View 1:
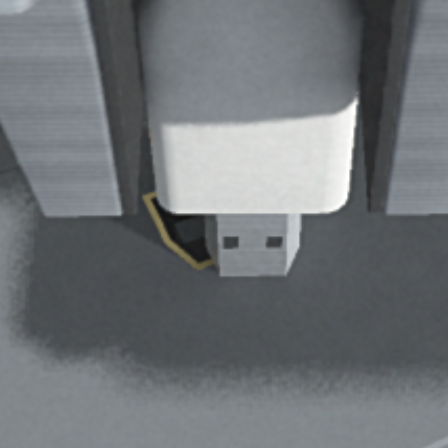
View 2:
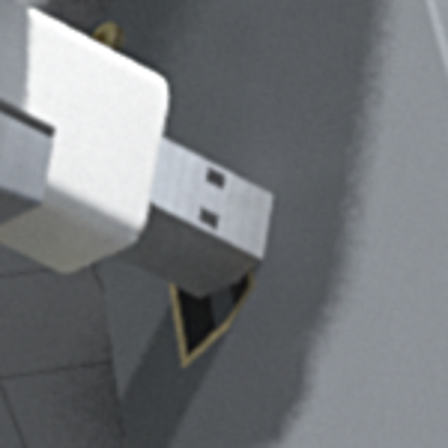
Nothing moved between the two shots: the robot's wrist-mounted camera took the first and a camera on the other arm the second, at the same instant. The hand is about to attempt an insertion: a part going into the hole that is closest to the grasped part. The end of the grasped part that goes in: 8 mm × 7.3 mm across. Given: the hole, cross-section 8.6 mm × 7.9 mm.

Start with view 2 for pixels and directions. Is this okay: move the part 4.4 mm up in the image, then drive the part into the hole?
No. That move goes the wrong way. Turn the part 24.5 degrees counterclockwise, as seen from its back end. Move the part 4.4 mm down in the image. Then push it straight in.
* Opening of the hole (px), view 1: (212, 216)
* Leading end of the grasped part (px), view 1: (252, 240)
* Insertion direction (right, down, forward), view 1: [0.01, 0.60, 0.80]
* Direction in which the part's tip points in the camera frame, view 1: [0.02, 0.60, 0.80]
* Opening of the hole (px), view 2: (212, 290)
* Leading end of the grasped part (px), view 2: (239, 241)
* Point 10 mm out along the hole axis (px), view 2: (111, 240)
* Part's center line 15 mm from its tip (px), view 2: (86, 163)
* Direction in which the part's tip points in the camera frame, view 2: [0.84, 0.38, 0.37]
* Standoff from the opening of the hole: 0.2 mm
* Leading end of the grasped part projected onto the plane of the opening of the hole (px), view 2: (240, 242)
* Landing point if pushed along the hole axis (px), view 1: (252, 241)
